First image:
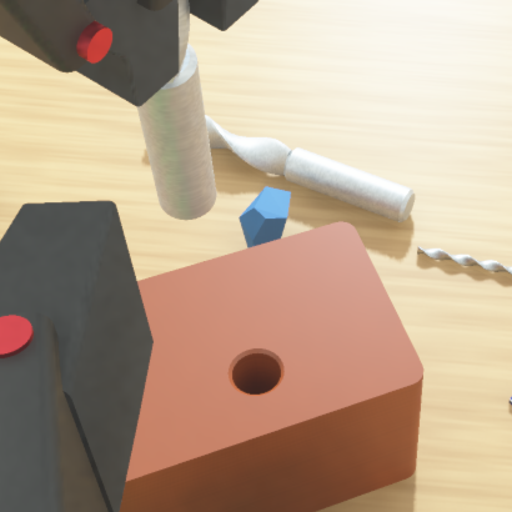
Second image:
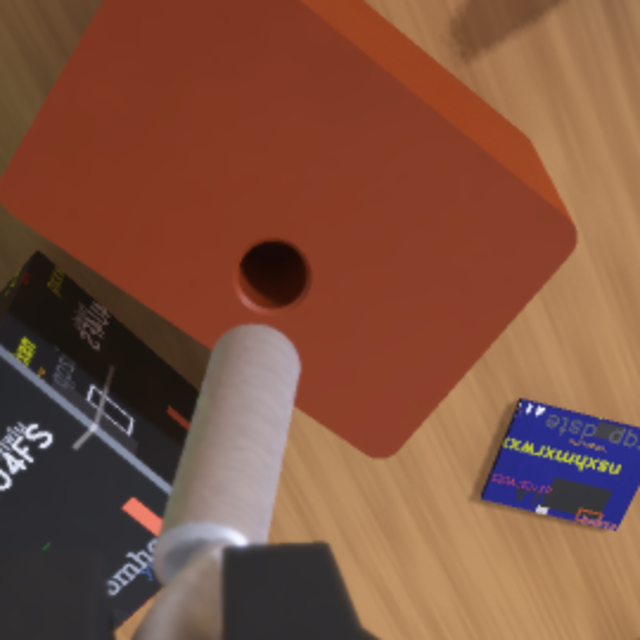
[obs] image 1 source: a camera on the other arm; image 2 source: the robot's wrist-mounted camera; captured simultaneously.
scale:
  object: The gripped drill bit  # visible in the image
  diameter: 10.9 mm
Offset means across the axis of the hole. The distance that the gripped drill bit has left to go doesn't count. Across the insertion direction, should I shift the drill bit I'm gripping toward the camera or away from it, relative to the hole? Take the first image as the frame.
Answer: I should shift it toward the camera.
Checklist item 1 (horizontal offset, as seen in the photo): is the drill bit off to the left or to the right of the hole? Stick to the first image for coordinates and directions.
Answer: Left
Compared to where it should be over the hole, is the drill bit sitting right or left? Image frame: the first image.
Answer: left
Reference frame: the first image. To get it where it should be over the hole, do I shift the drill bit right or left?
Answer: right
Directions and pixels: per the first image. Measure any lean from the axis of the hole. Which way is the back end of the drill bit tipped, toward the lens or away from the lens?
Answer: Toward the lens
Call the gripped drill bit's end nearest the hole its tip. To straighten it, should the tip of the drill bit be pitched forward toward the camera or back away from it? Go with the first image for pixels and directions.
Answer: The tip should be pitched forward toward the camera.
